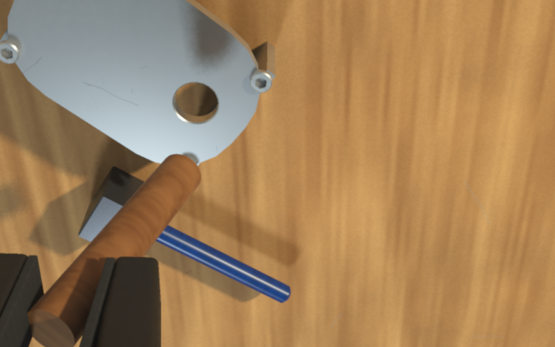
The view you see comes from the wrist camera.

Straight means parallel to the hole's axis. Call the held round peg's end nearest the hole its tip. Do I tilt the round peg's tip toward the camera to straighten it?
No.

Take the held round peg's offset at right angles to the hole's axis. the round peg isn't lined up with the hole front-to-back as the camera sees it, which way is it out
back, away from the camera

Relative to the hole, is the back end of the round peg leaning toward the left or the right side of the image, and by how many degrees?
Toward the left side, 19 degrees

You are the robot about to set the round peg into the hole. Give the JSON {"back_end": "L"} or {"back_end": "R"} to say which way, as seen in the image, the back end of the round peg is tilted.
{"back_end": "L"}

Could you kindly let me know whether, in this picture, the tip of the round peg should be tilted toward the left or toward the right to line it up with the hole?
The tip should be tilted toward the left.
